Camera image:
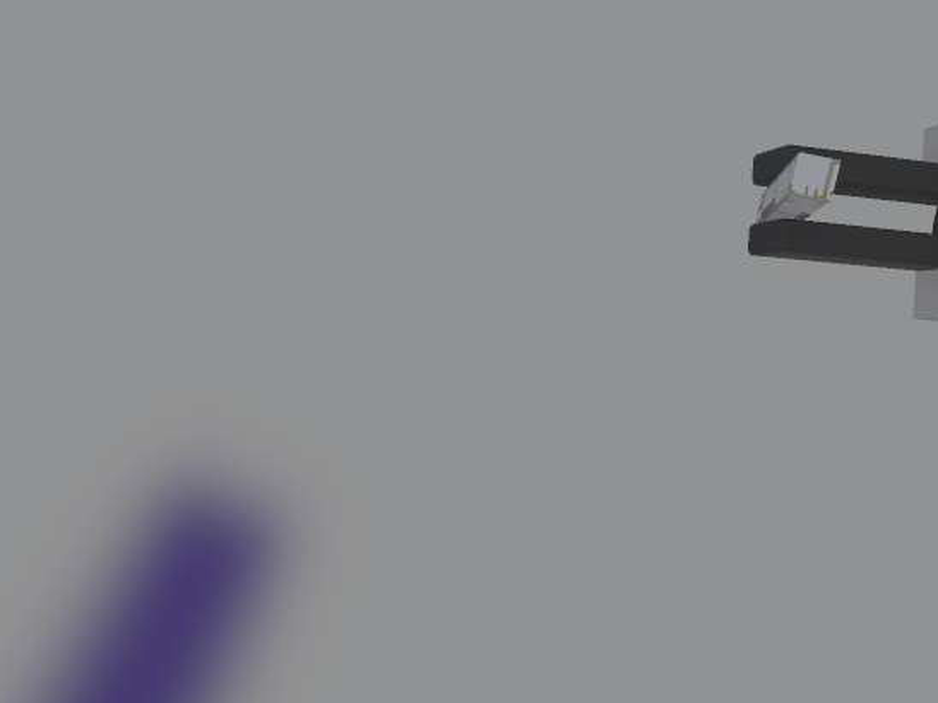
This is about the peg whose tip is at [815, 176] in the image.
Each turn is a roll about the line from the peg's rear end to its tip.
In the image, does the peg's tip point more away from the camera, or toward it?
toward
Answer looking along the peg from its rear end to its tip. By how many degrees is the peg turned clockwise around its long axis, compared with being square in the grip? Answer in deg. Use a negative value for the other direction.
-10
